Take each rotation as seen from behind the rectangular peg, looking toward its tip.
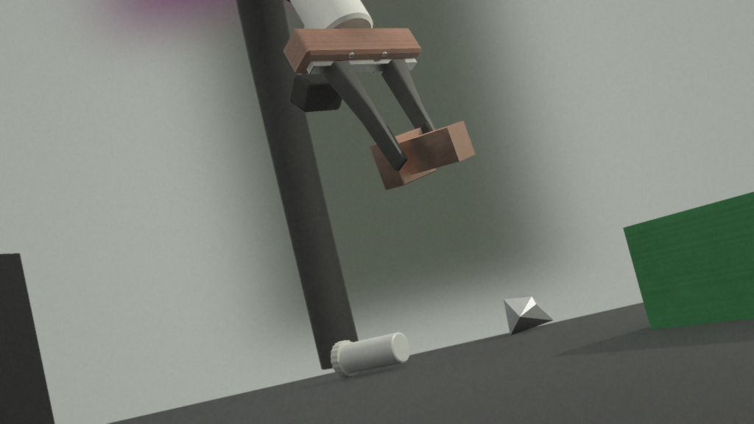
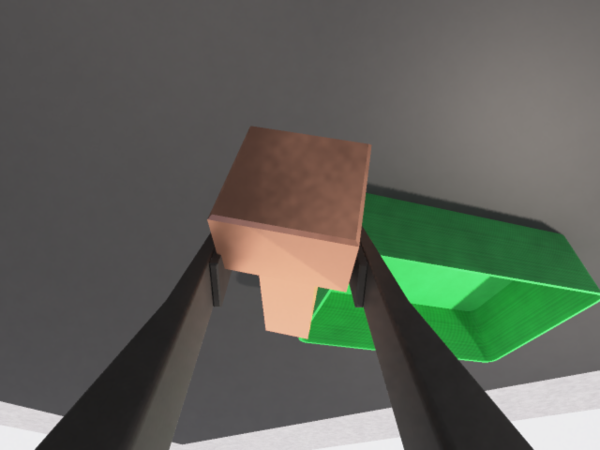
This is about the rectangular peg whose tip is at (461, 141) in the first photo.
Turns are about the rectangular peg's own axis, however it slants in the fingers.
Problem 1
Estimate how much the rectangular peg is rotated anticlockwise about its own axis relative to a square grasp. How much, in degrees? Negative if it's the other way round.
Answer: -12
